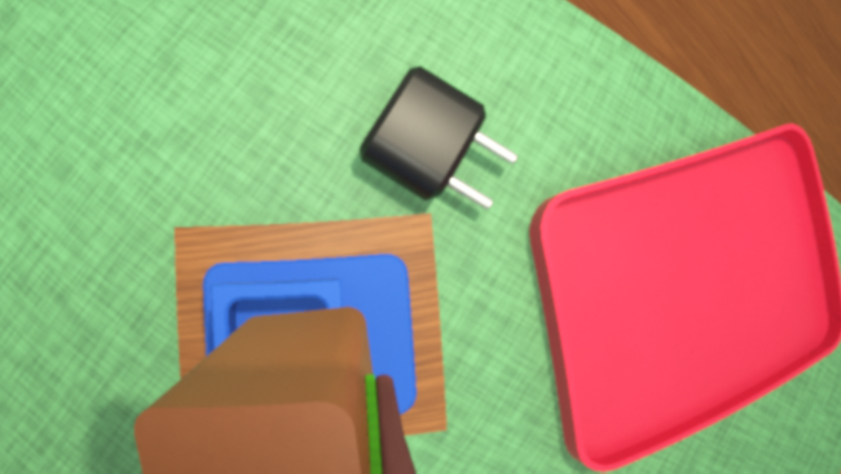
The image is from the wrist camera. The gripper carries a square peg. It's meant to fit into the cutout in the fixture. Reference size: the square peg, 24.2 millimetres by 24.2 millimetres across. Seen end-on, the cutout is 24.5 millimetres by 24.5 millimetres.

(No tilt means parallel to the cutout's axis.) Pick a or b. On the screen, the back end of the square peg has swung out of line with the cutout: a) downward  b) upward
a

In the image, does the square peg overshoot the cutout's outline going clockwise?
No.

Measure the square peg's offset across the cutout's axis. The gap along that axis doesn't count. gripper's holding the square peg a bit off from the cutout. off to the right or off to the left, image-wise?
to the right

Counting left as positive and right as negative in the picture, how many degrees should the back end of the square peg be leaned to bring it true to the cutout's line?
-7°

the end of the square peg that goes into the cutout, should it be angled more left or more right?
left

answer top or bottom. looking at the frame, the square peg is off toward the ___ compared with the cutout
bottom
